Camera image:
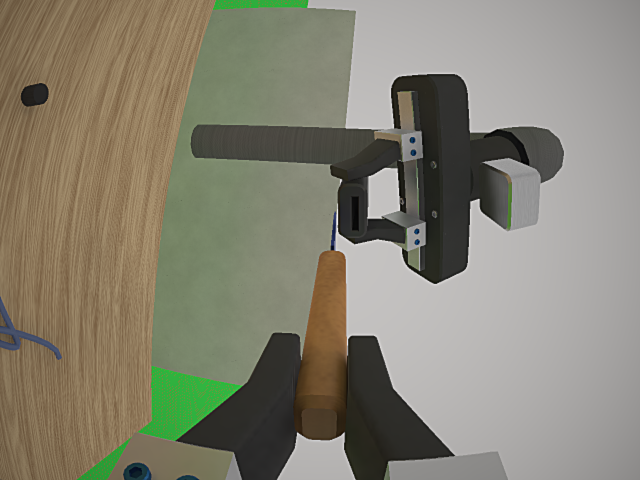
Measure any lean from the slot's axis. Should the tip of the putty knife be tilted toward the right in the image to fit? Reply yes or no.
yes
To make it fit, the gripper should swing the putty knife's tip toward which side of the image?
Right
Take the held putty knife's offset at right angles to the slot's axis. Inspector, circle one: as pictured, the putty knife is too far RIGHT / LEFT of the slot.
Left
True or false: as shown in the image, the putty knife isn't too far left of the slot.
False
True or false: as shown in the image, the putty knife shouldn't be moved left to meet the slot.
True
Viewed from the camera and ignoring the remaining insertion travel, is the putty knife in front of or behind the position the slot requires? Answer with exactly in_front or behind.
behind
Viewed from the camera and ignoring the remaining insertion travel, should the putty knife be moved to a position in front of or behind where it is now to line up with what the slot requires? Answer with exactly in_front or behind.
in_front
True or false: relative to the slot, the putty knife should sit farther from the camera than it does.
False
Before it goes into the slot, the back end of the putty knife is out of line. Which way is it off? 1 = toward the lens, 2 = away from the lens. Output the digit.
1
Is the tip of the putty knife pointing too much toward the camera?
No
